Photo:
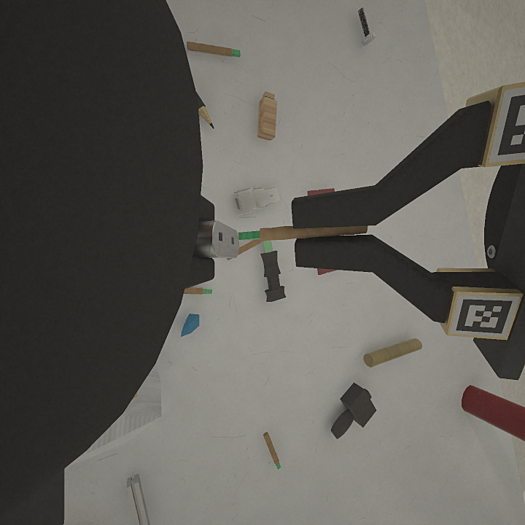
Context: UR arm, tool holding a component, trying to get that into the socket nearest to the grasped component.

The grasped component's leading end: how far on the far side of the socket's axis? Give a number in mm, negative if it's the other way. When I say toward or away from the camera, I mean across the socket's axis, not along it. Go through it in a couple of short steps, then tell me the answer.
Tip at (239, 236), socket at (220, 236)
Gap along the axis ≈ 7.6 mm
Pushed straight in, it lands at (220, 236)
Its miss has a component of 0.0 px to the far side
Scale that way ≈ 0.79 px/mm
Offset = 0.0 / 0.79 = 0.0 mm
=> 0.0
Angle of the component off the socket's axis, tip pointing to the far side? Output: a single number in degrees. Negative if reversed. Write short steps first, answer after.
If it were straight, the component would be seen about 77° from end-on
It's seen about 76° from end-on
Its back end leans 77 - 76 = 1° to the near side, so its tip points to the far side
=> 1
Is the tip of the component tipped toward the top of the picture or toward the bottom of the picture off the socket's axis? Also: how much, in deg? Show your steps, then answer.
Tip at (239, 236)
30 mm back along its center line: (319, 230)
If it were straight, that would be at (319, 235)
The difference has a component of 5.0 px toward the top of the picture
At about 2.74 px/mm, that's 5.0 / 2.74 = 1.8 mm
Its back end leans asin(1.8 / 30) = 3° that way, so its tip points toward the bottom of the picture
=> 3 degrees down
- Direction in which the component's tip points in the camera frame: [-0.98, 0.06, 0.17]
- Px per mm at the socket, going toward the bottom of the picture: 2.6
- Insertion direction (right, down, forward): [-0.99, 0.00, 0.14]
